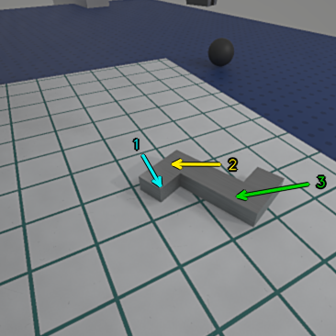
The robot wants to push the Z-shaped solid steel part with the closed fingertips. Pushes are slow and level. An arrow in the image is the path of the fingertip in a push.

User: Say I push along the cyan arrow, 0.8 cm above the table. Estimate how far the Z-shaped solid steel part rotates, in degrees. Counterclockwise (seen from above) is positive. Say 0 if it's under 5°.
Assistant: 15
